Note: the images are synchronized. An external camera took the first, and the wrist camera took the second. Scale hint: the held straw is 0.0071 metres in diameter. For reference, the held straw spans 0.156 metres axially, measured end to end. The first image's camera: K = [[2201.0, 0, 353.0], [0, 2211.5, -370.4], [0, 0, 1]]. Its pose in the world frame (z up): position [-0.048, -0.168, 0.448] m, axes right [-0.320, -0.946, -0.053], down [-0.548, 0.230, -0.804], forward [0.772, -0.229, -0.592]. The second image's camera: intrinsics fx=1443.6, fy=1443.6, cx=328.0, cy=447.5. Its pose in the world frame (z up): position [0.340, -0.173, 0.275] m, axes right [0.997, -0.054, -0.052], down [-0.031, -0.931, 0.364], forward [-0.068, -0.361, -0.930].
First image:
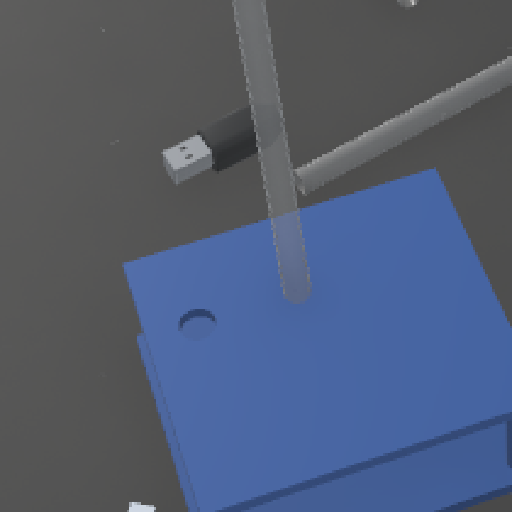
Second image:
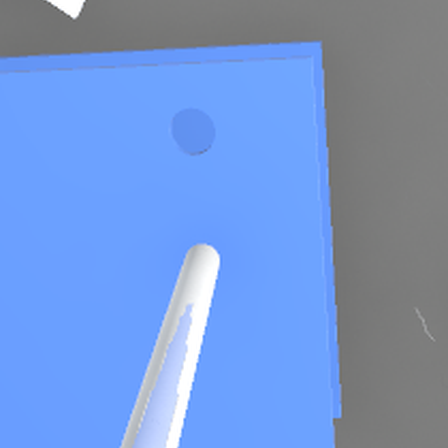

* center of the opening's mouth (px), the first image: (197, 324)
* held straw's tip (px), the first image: (297, 292)
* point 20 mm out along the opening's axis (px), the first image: (189, 273)
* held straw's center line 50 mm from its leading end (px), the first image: (273, 150)
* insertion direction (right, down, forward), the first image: [0.05, 0.80, 0.59]
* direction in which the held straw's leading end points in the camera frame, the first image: [0.10, 0.84, 0.54]
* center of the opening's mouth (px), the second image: (192, 131)
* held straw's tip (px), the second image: (202, 261)
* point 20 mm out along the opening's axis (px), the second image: (177, 149)
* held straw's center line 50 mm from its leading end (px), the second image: (184, 322)
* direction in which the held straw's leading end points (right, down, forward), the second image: [-0.02, -0.34, 0.94]
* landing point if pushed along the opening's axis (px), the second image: (202, 260)
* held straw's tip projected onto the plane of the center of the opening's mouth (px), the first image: (297, 293)
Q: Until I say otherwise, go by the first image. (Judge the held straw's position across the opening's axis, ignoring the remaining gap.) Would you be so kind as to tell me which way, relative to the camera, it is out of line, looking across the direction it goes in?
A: Away from the camera
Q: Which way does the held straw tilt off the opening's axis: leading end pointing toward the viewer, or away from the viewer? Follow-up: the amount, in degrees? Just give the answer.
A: toward, 4°
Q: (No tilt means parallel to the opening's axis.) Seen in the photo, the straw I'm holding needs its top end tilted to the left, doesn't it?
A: No
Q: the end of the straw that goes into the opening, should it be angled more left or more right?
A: left
